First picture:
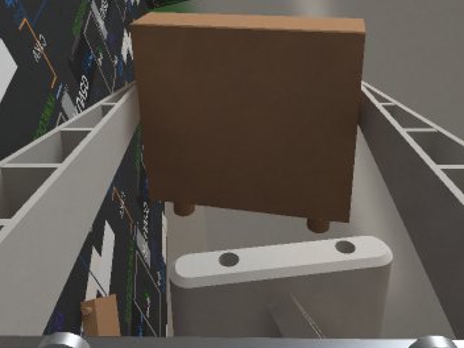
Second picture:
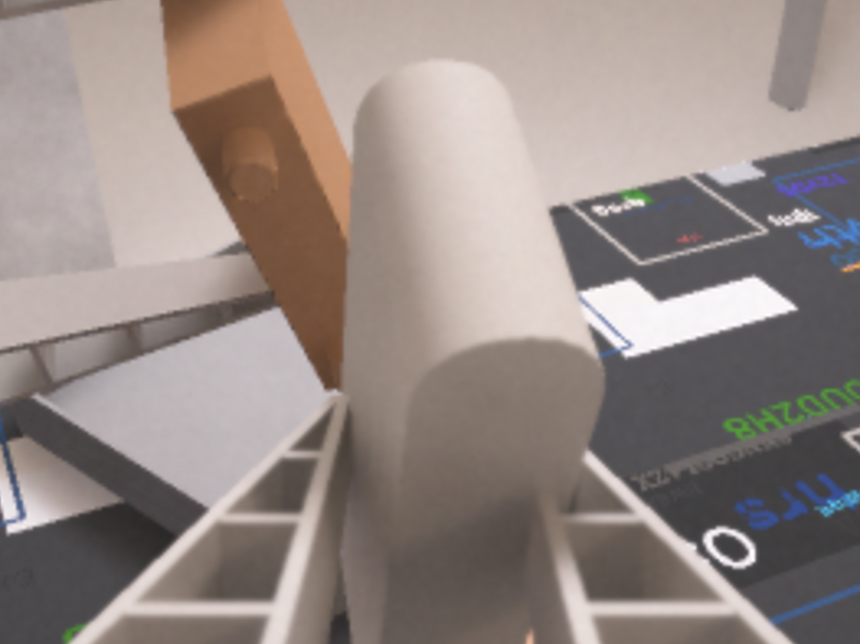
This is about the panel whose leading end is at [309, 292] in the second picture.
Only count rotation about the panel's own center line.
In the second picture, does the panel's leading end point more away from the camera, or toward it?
Toward
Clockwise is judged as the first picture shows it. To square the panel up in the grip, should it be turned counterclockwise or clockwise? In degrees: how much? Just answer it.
Counterclockwise, 11°
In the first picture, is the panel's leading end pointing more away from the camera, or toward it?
Away
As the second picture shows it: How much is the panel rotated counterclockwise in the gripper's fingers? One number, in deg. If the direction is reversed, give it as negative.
11
